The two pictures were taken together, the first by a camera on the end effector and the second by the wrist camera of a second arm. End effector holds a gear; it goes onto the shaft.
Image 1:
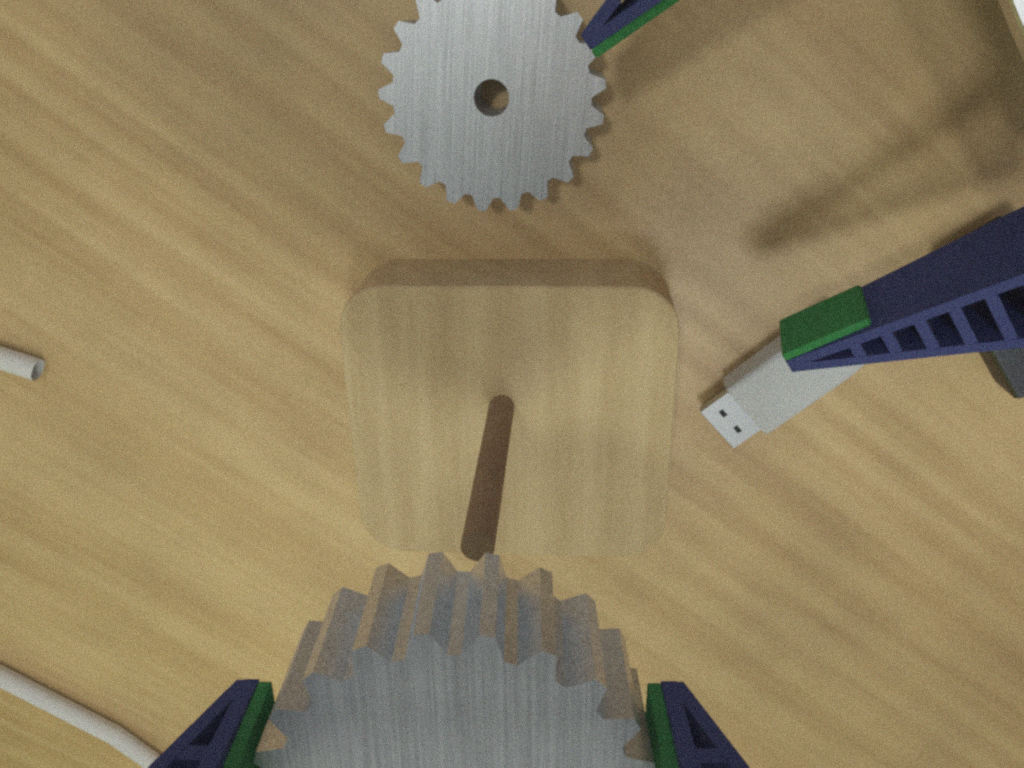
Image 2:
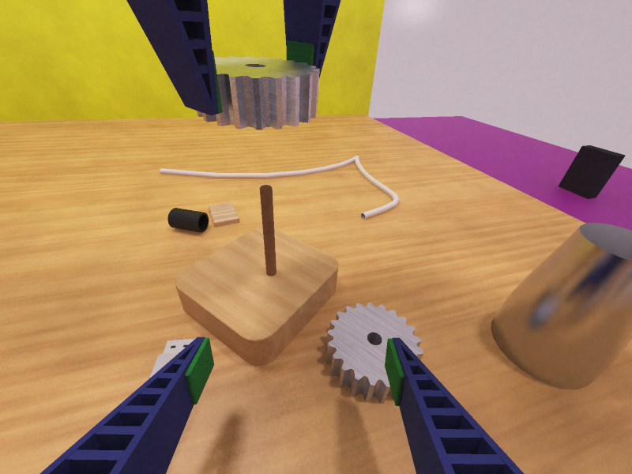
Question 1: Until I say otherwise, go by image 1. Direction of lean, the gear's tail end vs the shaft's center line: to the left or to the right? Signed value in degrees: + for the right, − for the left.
2.5

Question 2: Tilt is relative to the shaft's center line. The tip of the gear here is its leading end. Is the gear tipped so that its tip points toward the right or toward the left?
Its tip points toward the left.
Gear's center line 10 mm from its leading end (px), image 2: (256, 82)
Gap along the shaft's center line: 35.2 mm
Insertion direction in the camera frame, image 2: [-0.04, 0.82, 0.57]
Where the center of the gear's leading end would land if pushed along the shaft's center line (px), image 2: (264, 188)
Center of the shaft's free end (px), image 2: (265, 187)

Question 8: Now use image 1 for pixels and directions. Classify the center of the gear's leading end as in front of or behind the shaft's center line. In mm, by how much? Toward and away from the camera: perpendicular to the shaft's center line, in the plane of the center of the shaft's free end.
0.9 mm in front

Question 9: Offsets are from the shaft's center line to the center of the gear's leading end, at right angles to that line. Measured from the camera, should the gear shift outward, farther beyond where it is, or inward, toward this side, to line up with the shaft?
Outward
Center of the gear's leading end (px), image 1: (464, 700)

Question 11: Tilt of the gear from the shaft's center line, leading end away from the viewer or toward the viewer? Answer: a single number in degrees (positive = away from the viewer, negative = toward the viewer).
3.6

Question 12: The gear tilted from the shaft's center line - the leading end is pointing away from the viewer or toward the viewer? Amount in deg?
3.6° away
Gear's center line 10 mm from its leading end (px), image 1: (458, 758)
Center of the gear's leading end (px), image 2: (258, 110)
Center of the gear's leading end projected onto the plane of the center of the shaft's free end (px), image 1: (487, 546)
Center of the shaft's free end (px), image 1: (477, 548)

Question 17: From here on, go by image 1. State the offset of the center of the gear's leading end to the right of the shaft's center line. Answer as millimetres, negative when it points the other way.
1.7
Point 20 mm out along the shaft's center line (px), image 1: (463, 627)

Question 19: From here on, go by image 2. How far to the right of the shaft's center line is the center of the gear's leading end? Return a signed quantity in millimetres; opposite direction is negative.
-0.9
